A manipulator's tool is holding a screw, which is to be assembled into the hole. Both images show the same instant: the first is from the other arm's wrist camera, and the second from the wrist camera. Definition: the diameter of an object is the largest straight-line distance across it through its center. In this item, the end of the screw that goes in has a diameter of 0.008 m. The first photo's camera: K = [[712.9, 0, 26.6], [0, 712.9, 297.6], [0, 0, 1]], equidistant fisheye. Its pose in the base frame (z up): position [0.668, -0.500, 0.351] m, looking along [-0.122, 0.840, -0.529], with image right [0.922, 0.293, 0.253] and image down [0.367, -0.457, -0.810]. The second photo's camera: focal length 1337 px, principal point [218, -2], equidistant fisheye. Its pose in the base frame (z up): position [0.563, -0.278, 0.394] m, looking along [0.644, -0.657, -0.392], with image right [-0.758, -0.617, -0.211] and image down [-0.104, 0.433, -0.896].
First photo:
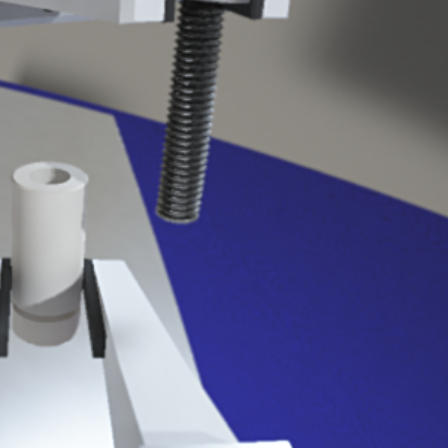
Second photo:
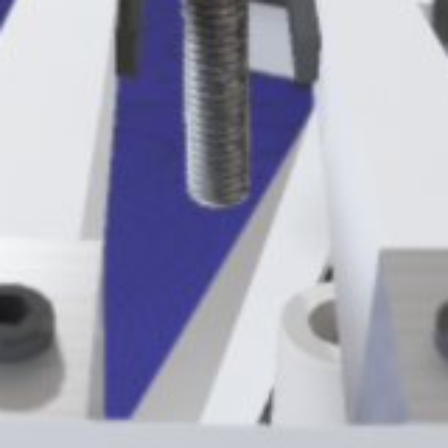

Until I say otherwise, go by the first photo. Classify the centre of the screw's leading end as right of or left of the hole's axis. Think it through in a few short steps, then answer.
Tip at [176, 214], hole at [49, 175]
Gap along the axis ≈ 0.7 mm
Pushed straight in, it lands at [176, 218]
Its miss has a component of 129.4 px right
Scale that way ≈ 5.29 px/mm
Offset = 129.4 / 5.29 = 24.5 mm
Answer: Right

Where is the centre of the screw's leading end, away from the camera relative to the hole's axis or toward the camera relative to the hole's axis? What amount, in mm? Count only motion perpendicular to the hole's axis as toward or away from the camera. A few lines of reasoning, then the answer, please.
The first photo: tip at [176, 214], hole at [49, 175]
The second photo: tip at [219, 190], hole at [344, 321]
Let g be the gap along the axis, d the offset away from the first photo's camera, and s the offset to the right in the first photo
s ≈ 24.5 mm
In the first photo it looks -6.1 mm out along the axis: 0.92 g + 0.4 d - 0.04 s = -6.1
In the second photo it looks 15.4 mm out along the axis: 0.74 g - 0.63 d + 0.23 s = 15.4
Solving: g = 0.8 mm, d = -14.6 mm
Answer: Toward, 14.6 mm

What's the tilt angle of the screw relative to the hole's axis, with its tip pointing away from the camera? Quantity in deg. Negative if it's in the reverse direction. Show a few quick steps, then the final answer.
Tip at [176, 214]
30 mm back along its center line: [197, 50]
If it were straight, that would be at [194, 51]
The difference has a component of 1.5 px away from the camera
At about 1.48 px/mm, that's 1.5 / 1.48 = 1.0 mm
Its back end leans asin(1.0 / 30) = 2° that way, so its tip points toward the camera
Answer: -2
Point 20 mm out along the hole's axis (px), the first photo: [52, 79]
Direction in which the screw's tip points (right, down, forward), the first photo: [-0.03, 0.85, 0.53]
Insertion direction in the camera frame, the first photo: [-0.01, 0.83, 0.55]
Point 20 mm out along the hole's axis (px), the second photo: [358, 184]
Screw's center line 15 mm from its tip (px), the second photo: [217, 94]
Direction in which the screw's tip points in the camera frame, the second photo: [0.01, 0.87, 0.49]
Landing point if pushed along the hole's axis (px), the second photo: [219, 194]
